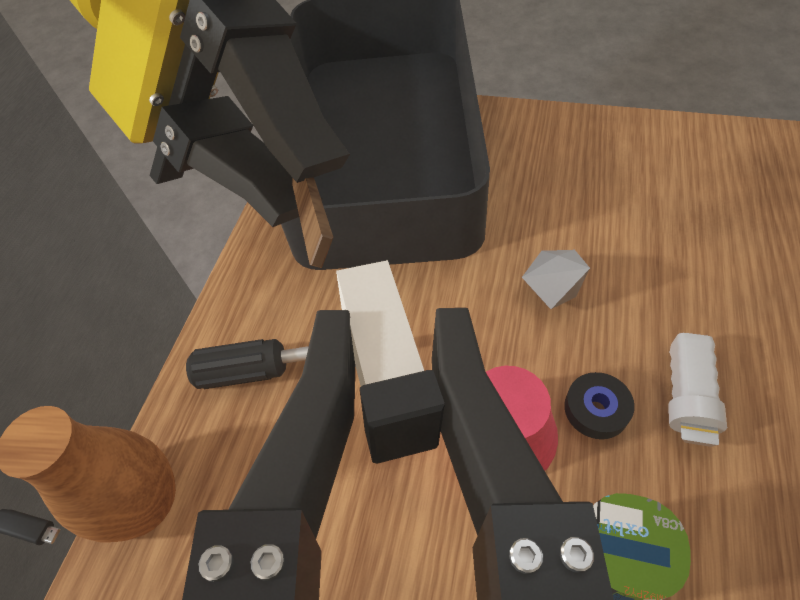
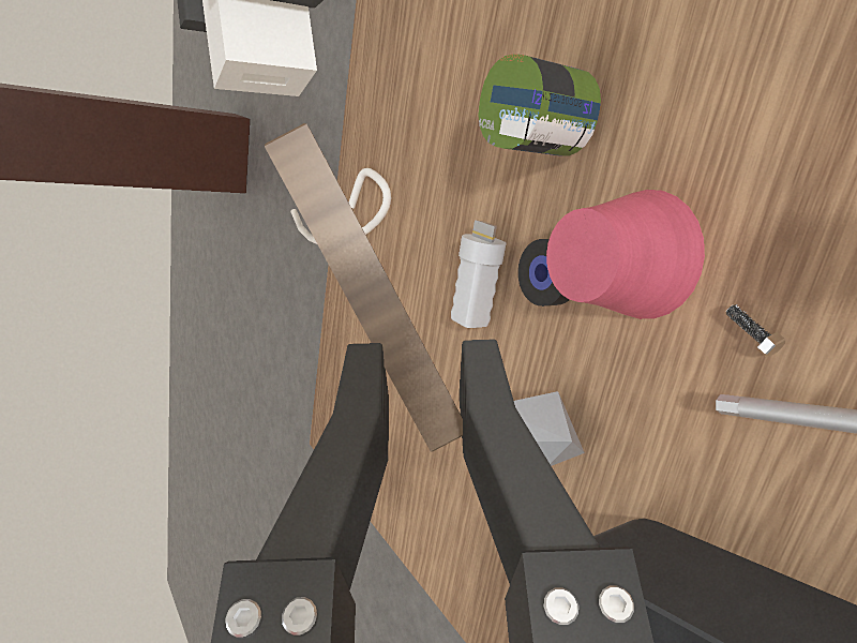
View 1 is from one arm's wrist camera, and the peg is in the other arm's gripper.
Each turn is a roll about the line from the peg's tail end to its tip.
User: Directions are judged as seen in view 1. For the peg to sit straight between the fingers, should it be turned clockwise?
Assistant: yes
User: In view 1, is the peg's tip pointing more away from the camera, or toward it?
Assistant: toward
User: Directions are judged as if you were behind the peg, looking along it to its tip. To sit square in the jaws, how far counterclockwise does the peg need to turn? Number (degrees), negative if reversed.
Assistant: 4
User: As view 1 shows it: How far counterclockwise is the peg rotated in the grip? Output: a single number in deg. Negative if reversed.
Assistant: 4
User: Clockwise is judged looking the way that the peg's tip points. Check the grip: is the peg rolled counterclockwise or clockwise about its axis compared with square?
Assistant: clockwise
